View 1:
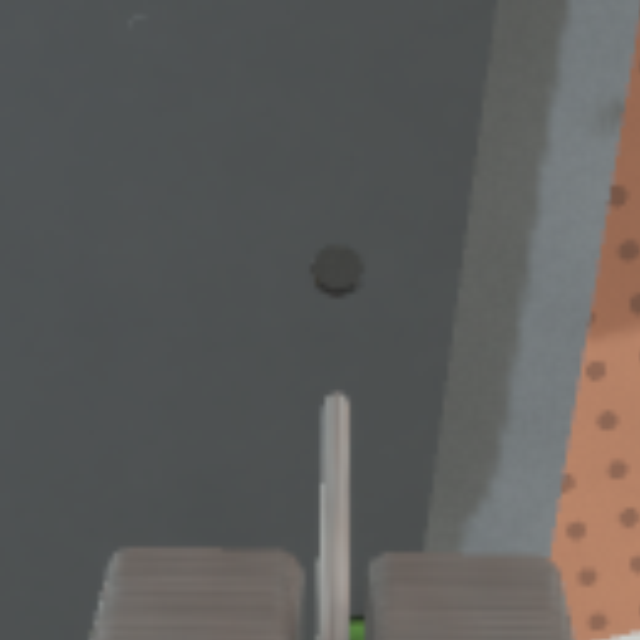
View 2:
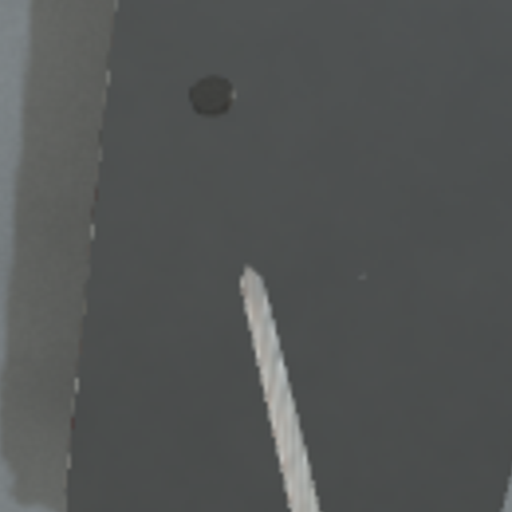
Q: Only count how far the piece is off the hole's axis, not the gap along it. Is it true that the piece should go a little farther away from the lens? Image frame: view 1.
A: Yes

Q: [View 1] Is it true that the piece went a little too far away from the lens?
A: No

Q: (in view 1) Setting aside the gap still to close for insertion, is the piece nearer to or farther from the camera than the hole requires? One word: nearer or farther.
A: nearer
